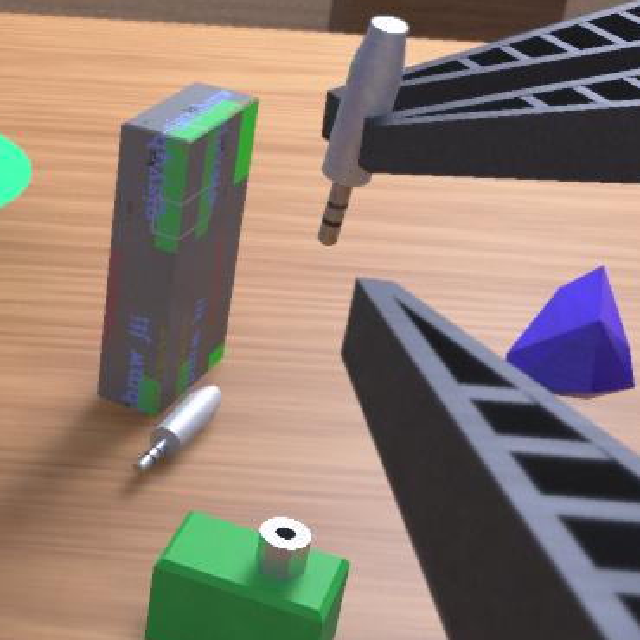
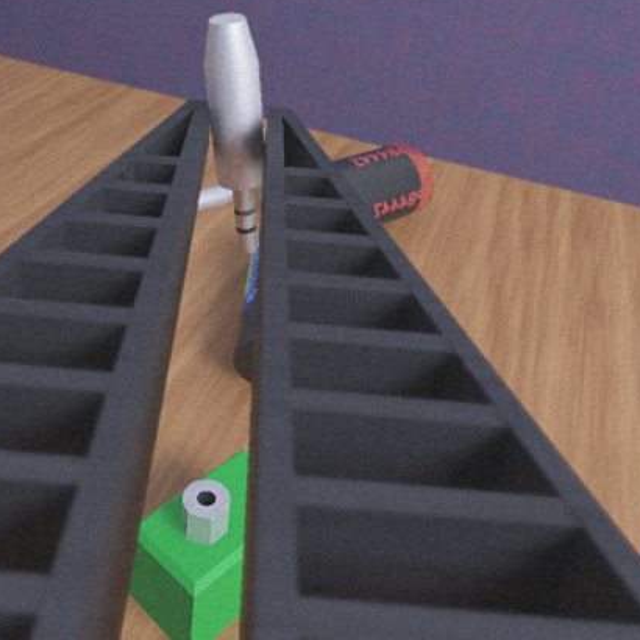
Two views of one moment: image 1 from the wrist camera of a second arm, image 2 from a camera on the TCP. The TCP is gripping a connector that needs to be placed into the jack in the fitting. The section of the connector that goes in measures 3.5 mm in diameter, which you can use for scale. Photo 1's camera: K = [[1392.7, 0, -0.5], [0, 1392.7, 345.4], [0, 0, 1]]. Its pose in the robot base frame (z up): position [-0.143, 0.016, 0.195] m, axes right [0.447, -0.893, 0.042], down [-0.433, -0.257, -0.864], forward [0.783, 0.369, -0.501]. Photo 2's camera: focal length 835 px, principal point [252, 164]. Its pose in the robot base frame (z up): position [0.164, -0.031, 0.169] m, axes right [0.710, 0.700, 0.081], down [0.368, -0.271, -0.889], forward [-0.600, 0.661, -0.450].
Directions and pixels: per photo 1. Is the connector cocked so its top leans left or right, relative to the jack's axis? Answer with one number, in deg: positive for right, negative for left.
+5.3

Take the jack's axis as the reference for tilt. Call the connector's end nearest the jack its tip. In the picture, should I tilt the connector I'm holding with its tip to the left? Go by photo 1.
No

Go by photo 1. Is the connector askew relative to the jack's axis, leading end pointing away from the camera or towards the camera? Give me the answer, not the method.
Away

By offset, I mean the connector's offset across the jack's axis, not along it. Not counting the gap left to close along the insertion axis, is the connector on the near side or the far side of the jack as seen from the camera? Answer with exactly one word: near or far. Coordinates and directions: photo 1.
far

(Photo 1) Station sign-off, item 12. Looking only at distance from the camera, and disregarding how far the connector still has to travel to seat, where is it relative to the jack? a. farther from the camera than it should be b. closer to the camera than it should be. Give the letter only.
a
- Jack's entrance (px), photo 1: [285, 533]
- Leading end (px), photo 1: [326, 241]
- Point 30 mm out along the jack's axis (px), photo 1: [309, 403]
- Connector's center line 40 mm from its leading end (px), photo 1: [387, 32]
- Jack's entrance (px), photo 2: [206, 498]
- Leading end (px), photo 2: [248, 249]
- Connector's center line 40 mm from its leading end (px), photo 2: [227, 27]
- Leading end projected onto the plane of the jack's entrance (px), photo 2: [224, 499]
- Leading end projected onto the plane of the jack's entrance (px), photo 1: [277, 521]
